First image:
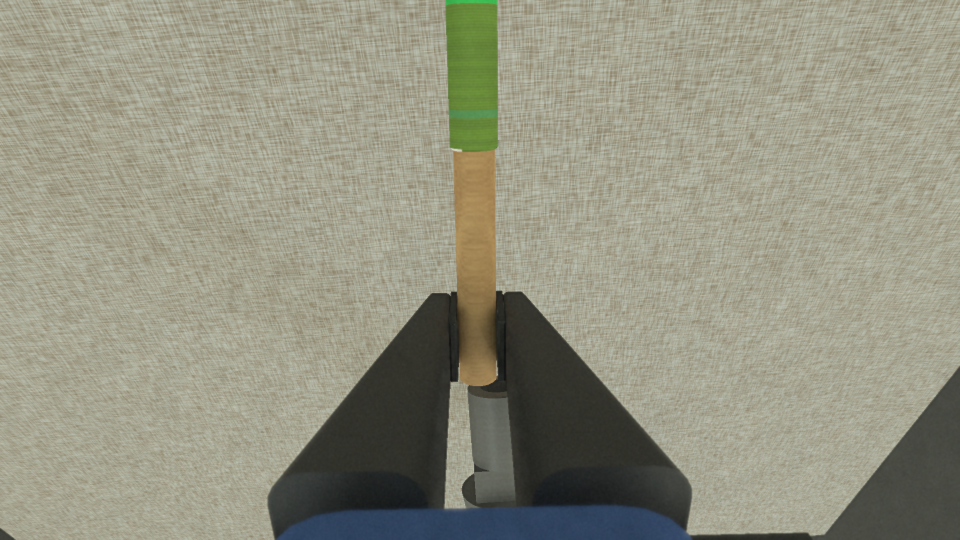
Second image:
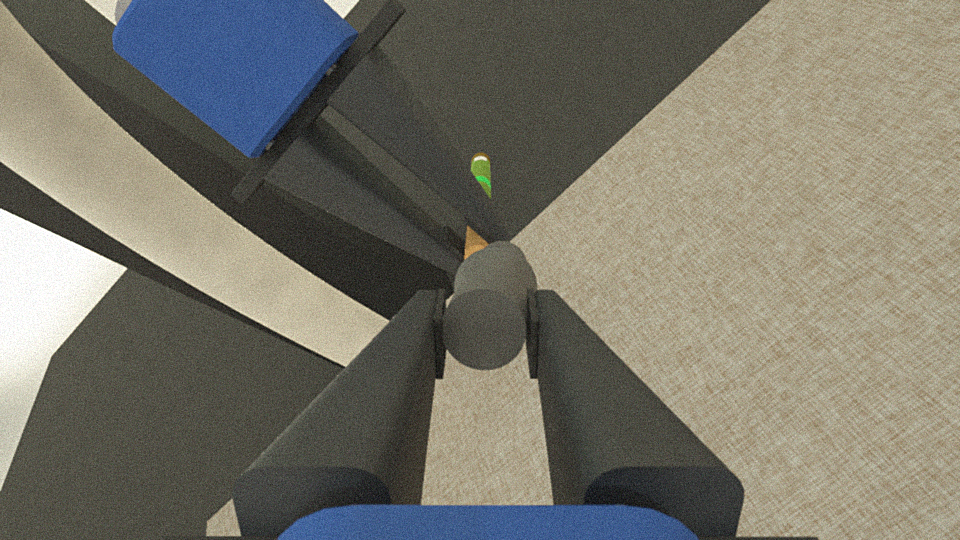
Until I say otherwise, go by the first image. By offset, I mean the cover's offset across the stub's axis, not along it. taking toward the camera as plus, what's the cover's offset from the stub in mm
-7.1 mm
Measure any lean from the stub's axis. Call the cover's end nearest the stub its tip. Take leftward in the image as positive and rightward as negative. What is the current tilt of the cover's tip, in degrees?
3°
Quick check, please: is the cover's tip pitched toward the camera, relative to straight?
No
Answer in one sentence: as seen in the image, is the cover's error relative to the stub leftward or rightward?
Its error is rightward.
